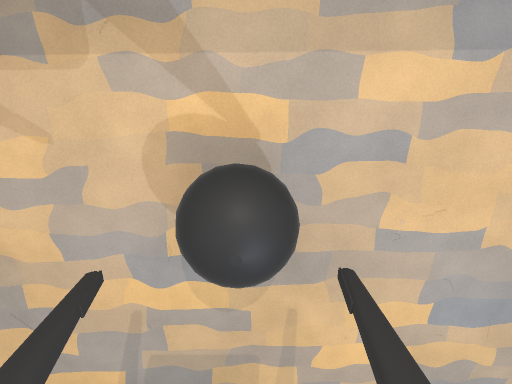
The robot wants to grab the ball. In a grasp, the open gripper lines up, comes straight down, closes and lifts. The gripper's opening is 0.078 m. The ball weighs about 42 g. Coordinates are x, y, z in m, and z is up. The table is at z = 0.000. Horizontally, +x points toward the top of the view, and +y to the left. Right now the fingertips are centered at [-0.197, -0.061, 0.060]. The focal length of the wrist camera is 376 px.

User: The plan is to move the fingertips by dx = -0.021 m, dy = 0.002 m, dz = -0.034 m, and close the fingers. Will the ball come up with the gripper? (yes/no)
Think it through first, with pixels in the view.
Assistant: Open fingertips: [133, 266] and [311, 264]
Their height above the table: 0.026 m
Way in: clear.
The fingers overlap it by 0.018 m from their tips.
They meet a corner or a slope.
That's too steep for friction to hold.
Answer: no

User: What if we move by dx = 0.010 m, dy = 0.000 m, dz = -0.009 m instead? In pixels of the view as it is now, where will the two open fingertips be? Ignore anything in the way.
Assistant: [107, 235] and [334, 232]

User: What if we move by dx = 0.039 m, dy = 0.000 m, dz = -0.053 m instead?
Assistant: [131, 119] and [319, 118]

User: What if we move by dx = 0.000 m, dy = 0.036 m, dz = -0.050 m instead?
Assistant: [61, 206] and [234, 205]

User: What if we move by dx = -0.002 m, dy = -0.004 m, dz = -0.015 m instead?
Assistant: [128, 254] and [339, 252]

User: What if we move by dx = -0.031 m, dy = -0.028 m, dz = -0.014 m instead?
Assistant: [198, 316] and [392, 313]
